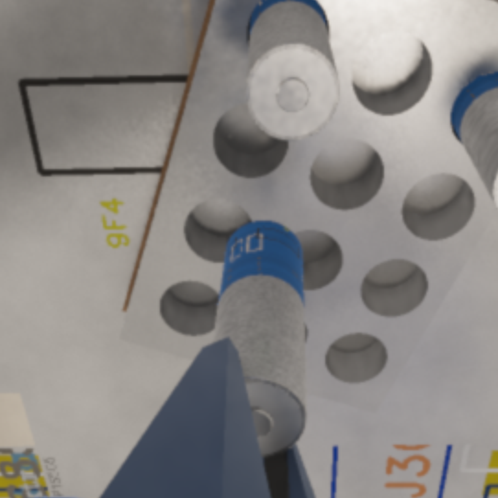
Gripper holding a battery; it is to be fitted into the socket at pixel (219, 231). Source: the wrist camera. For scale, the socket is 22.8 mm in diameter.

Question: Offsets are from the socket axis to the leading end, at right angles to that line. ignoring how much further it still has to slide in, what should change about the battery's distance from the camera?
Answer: make it farther

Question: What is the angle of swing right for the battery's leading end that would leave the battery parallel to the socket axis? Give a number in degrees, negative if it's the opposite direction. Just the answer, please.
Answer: -1

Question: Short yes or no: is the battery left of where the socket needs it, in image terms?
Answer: No

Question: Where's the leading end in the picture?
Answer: (264, 255)

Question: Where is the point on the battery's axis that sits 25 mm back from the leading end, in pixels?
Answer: (261, 303)

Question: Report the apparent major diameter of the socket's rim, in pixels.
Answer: 70

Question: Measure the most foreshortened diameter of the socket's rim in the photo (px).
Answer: 64

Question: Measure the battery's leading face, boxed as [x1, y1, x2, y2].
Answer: [225, 219, 302, 289]

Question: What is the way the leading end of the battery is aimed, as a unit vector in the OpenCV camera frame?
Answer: [0.04, -0.62, 0.78]

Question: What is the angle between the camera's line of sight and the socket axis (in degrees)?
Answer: 27

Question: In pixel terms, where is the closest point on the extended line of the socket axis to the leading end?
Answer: (211, 295)

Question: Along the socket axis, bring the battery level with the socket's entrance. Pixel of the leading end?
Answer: (264, 194)

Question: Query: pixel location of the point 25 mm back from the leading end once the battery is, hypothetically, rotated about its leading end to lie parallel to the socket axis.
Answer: (263, 304)
